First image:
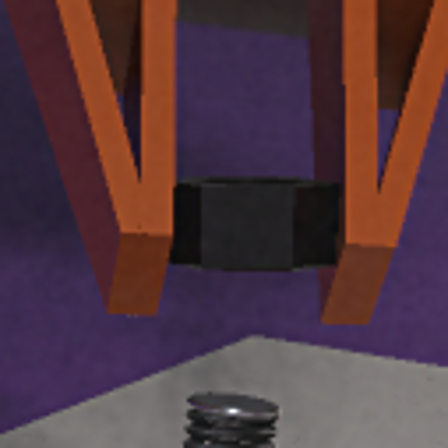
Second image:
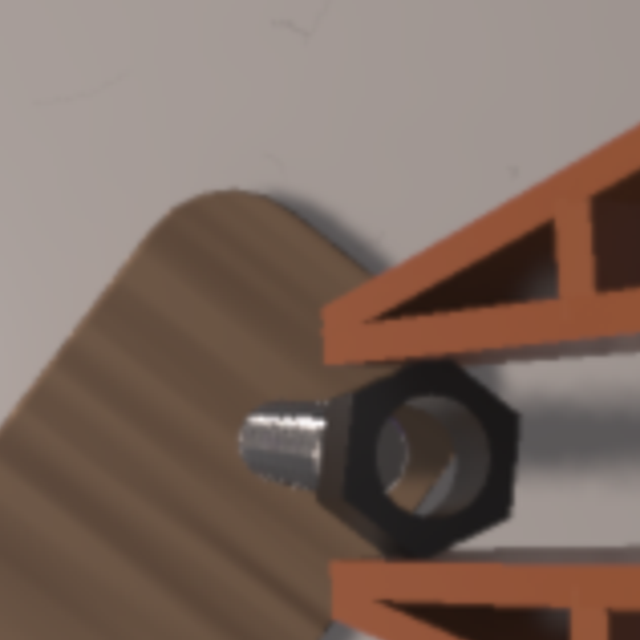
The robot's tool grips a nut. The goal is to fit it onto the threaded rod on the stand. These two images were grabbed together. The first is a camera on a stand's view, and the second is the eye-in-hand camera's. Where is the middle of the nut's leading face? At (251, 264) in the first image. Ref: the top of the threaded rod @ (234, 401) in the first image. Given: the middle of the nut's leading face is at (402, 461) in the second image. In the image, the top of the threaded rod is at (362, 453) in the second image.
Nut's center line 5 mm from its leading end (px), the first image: (251, 203)
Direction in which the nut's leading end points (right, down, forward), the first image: [-0.02, 0.99, 0.17]
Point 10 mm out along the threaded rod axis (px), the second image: (396, 459)
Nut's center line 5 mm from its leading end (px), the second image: (425, 457)
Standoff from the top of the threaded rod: 0.0116 m
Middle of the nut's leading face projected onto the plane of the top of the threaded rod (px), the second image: (361, 455)
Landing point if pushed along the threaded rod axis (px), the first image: (235, 401)
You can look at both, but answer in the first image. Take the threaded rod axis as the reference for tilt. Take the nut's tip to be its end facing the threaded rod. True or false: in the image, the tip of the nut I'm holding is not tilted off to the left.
True
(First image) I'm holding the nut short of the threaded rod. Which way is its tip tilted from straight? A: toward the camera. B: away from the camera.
A
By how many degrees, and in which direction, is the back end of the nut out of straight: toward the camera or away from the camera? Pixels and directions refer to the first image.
2°, away from the camera
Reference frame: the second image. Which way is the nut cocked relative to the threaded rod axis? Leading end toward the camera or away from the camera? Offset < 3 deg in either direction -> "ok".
ok
